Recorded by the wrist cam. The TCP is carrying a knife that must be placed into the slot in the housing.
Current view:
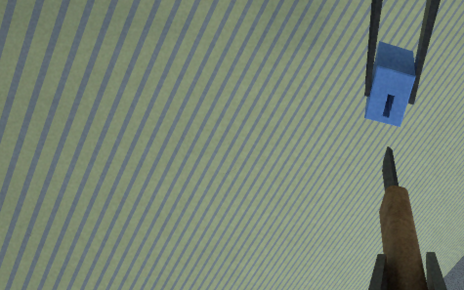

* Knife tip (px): (386, 153)
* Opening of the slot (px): (388, 106)
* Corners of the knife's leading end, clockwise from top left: (387, 146), (389, 146), (385, 160), (383, 160)
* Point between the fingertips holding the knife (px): (406, 267)
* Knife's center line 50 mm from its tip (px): (393, 201)
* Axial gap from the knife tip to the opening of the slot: 59.2 mm
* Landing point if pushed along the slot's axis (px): (387, 108)
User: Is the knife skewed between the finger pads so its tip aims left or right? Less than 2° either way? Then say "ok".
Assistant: Left
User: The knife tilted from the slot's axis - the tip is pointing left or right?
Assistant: Left
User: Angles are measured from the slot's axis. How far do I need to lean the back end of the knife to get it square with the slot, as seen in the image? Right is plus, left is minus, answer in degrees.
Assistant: -5°
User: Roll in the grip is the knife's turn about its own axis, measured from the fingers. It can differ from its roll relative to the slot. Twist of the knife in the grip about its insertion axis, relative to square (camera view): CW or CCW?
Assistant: CW
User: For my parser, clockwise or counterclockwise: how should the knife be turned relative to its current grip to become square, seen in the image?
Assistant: counterclockwise
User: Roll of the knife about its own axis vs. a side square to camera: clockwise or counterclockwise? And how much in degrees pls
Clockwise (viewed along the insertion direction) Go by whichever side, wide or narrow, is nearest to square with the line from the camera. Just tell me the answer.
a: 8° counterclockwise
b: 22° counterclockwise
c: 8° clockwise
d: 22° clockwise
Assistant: d
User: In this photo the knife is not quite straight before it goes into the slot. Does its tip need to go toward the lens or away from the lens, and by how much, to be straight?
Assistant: Toward the lens, 3°
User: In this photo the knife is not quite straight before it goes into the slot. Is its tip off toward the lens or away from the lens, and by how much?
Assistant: Away from the lens, 3°
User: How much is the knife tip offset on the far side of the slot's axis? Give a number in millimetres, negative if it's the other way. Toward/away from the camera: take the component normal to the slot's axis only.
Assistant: 2.0
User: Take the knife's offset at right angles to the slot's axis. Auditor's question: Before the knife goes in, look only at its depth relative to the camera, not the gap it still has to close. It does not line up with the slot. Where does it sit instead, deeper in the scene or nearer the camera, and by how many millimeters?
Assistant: Deeper in the scene, 2.0 mm
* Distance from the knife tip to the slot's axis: 2.1 mm
